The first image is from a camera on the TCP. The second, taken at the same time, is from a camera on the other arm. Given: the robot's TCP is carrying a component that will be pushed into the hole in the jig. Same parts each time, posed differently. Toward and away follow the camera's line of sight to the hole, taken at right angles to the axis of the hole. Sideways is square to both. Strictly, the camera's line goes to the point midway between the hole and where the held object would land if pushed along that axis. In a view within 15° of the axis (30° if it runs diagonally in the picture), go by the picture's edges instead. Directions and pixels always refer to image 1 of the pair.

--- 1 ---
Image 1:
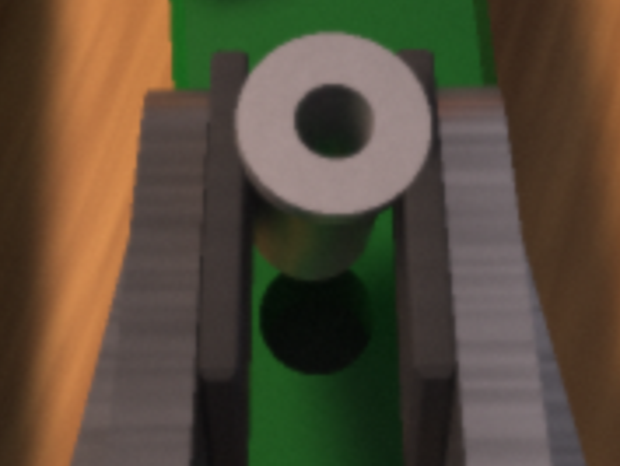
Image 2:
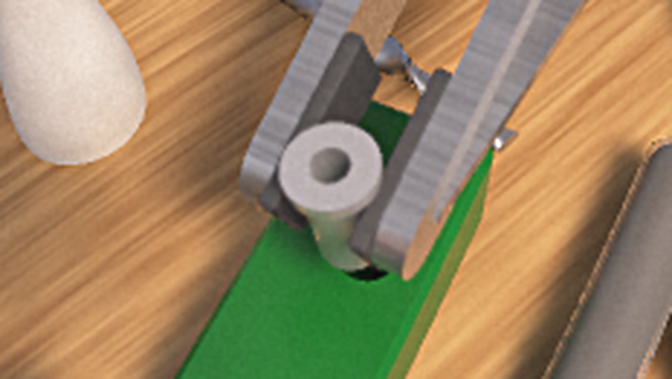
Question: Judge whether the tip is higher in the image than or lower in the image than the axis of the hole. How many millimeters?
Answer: higher, 5 mm
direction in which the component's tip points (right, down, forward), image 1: [-0.08, 0.43, 0.90]

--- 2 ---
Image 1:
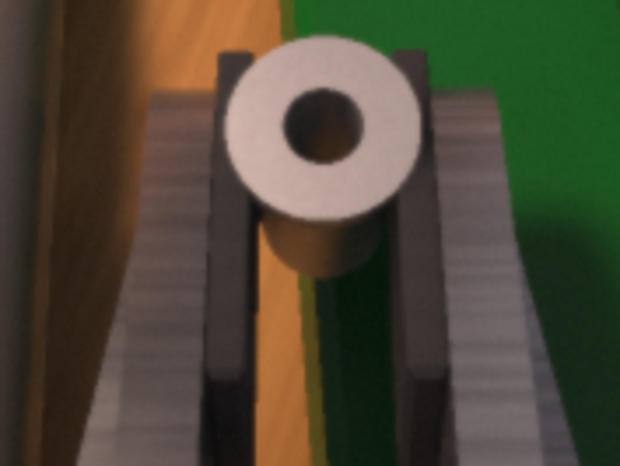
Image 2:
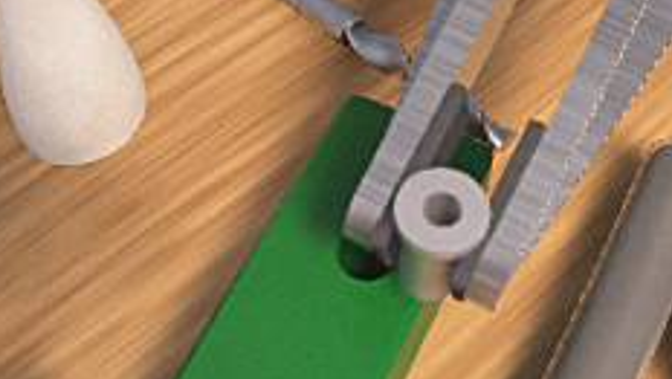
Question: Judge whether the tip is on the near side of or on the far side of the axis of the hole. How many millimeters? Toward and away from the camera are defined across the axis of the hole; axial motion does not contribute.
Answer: near side, 4 mm
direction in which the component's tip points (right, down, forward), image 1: [0.00, 0.41, 0.91]

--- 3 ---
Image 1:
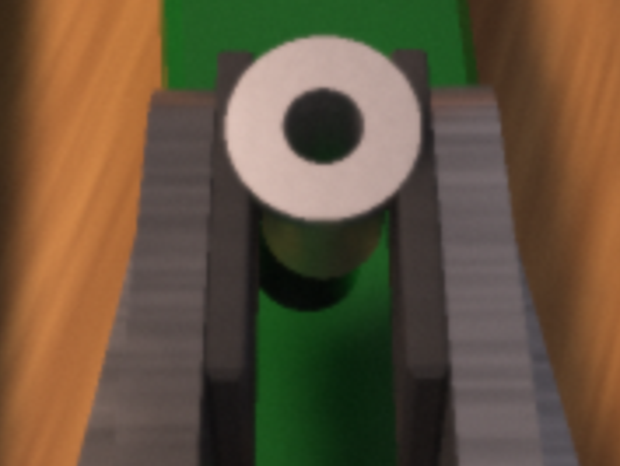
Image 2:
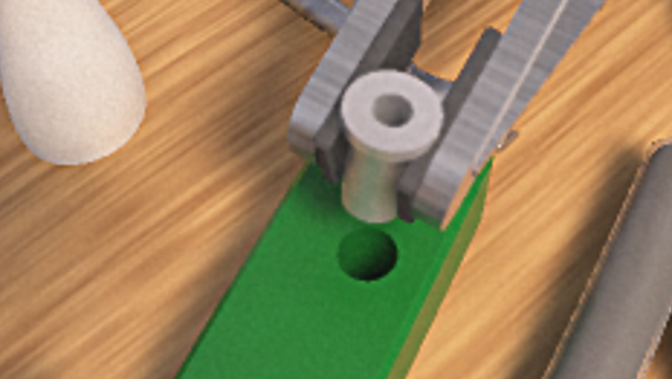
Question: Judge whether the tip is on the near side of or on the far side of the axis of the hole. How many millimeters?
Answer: near side, 2 mm
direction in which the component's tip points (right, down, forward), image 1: [0.00, 0.41, 0.91]

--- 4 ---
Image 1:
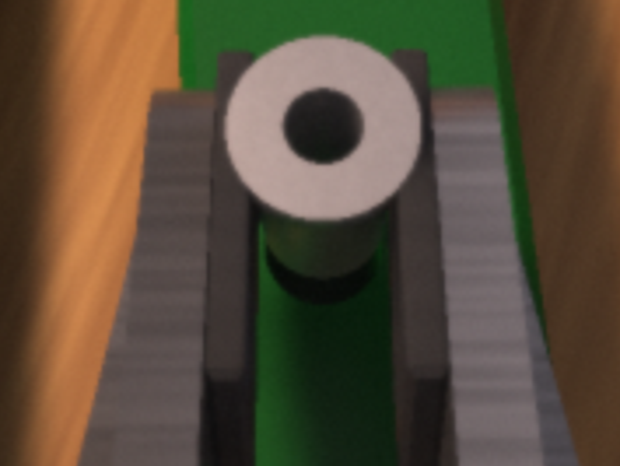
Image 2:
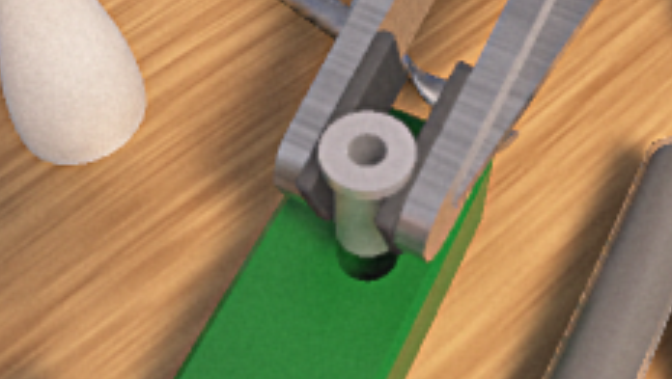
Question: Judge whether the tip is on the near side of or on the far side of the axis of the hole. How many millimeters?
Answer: 0 mm
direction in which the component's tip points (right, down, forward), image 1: [0.00, 0.41, 0.91]

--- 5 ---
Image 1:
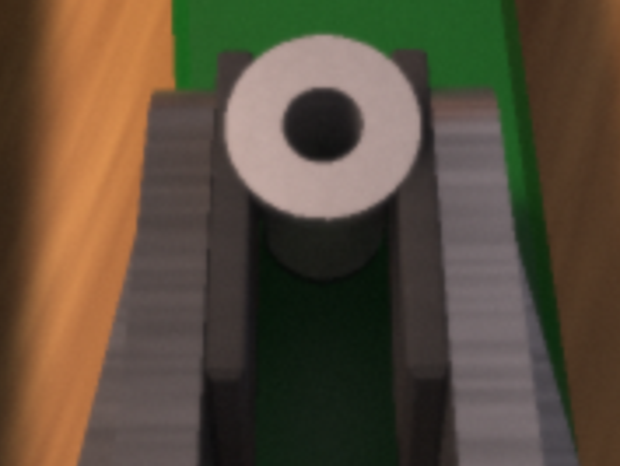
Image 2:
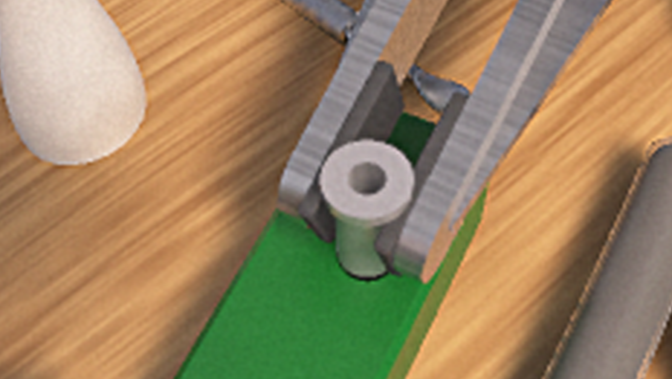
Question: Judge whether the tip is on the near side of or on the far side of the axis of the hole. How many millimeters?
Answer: 0 mm
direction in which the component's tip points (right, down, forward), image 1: [0.01, 0.41, 0.91]

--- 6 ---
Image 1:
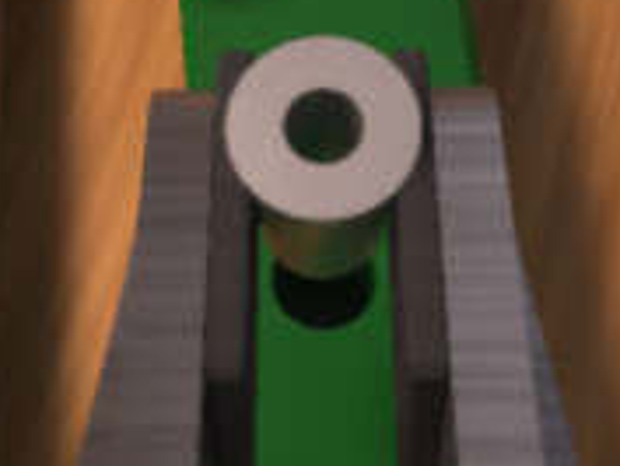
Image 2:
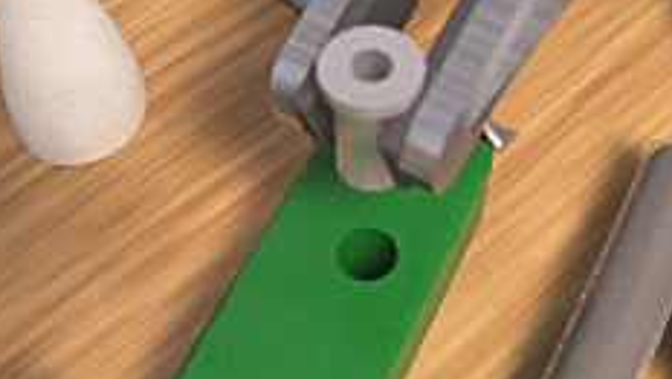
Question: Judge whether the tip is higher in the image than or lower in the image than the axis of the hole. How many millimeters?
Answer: lower, 1 mm
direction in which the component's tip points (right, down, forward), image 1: [0.00, 0.41, 0.91]
